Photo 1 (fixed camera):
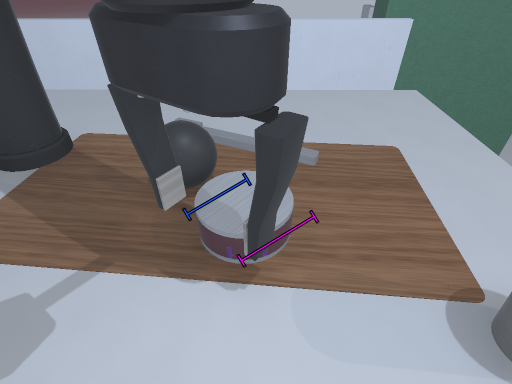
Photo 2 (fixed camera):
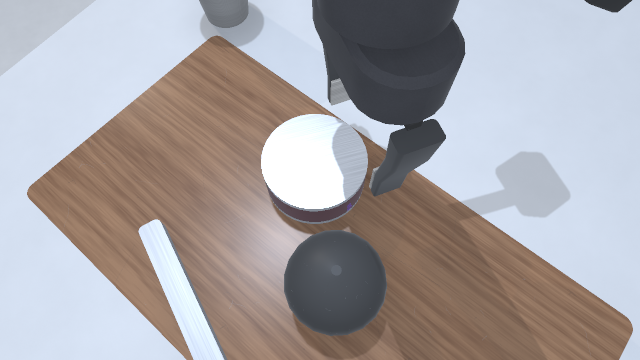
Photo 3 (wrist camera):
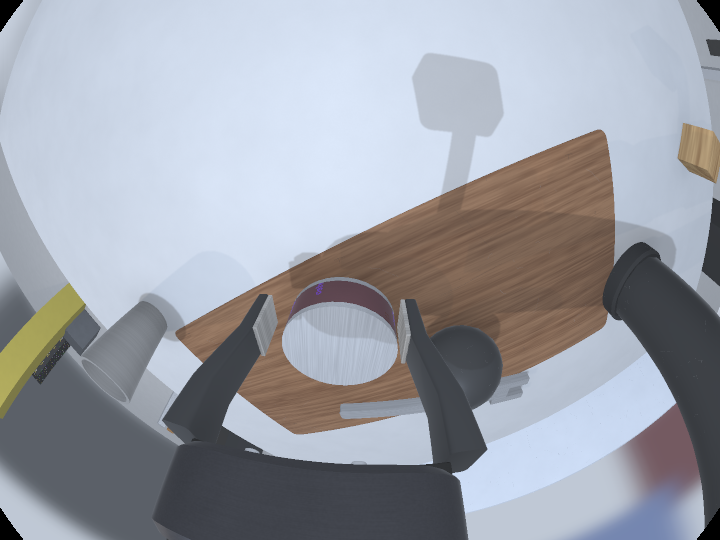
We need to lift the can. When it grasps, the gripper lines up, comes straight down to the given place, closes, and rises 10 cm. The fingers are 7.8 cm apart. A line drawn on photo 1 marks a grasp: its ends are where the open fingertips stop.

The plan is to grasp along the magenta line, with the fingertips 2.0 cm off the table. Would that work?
No
